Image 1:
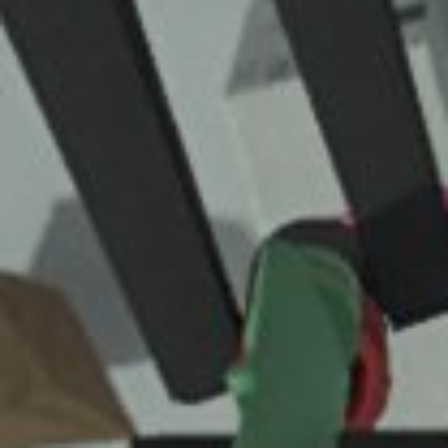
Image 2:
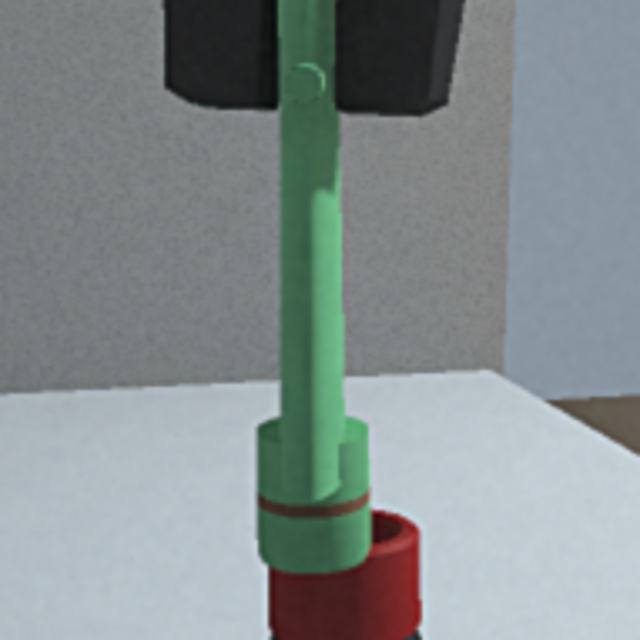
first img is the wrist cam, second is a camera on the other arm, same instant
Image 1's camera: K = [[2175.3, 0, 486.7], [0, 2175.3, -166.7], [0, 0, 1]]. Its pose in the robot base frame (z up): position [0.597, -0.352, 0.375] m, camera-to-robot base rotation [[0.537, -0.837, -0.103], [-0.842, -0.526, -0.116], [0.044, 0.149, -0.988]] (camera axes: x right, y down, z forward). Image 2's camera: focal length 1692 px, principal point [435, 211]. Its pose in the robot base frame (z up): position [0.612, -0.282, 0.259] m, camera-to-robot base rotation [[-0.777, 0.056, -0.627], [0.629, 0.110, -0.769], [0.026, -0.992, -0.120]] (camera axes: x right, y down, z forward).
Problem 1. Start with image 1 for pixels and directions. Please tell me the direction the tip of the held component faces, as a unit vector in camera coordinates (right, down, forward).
[-0.05, -0.10, 0.99]
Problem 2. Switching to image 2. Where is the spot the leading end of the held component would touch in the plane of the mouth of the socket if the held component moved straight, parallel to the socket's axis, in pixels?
[313, 558]
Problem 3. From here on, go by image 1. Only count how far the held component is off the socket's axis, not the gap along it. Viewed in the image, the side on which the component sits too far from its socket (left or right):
Left
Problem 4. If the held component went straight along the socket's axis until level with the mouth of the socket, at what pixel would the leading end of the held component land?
[307, 294]
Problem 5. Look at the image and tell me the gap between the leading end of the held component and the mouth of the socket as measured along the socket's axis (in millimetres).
0.3
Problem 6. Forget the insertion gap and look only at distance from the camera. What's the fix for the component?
Move it away from the camera.
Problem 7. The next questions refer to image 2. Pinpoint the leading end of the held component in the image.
[313, 553]
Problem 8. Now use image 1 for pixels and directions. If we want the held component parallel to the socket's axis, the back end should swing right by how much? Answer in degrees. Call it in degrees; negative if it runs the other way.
2
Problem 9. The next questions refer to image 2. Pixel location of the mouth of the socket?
[343, 528]
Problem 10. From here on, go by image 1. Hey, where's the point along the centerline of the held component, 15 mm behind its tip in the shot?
[299, 364]
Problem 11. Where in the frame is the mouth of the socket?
[314, 384]
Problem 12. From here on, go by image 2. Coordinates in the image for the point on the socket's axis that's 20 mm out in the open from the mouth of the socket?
[339, 267]
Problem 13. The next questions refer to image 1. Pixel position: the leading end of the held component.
[307, 296]
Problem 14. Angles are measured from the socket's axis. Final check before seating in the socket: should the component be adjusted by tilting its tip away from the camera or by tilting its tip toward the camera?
It should be adjusted by tilting its tip 2° toward the camera.
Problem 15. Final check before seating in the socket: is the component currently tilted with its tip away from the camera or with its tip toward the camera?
It is tilted with its tip 2° away from the camera.
